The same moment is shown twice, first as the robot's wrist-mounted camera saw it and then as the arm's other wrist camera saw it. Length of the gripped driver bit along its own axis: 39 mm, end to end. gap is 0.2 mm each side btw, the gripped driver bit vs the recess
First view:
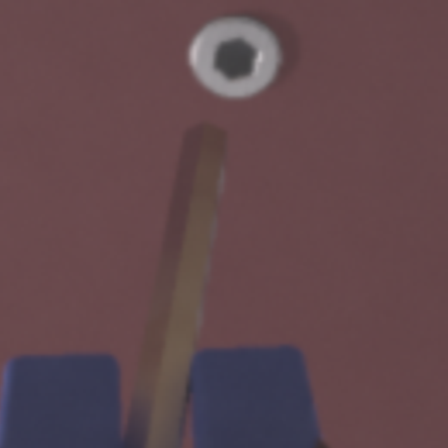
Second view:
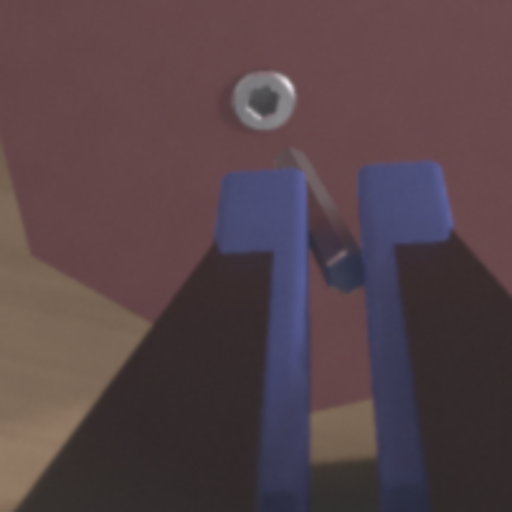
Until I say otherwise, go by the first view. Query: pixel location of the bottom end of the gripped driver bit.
(206, 139)
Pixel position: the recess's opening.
(236, 59)
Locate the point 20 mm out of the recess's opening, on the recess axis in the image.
(236, 161)
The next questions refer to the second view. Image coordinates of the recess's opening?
(263, 102)
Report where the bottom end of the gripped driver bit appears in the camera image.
(289, 163)
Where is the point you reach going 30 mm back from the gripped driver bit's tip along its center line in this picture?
(331, 242)
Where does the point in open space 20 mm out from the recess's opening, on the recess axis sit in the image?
(268, 161)
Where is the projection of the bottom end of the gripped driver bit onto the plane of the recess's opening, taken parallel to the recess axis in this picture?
(283, 108)
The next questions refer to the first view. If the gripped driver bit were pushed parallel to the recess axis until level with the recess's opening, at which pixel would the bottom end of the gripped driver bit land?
(209, 49)
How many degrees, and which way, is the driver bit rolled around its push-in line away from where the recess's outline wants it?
15° counterclockwise.
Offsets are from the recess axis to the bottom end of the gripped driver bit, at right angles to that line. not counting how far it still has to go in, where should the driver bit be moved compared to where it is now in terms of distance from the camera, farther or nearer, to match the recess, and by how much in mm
farther, 1.0 mm
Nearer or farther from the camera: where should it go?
farther
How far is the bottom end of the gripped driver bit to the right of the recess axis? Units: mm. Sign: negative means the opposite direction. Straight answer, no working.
-2.5
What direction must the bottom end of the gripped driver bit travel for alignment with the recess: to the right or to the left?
Right
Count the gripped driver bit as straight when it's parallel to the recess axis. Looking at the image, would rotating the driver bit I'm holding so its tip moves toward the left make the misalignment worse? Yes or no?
No
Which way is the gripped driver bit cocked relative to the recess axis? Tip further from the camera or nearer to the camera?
Nearer
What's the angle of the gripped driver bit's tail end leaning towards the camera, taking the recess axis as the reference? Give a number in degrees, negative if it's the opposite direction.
-8
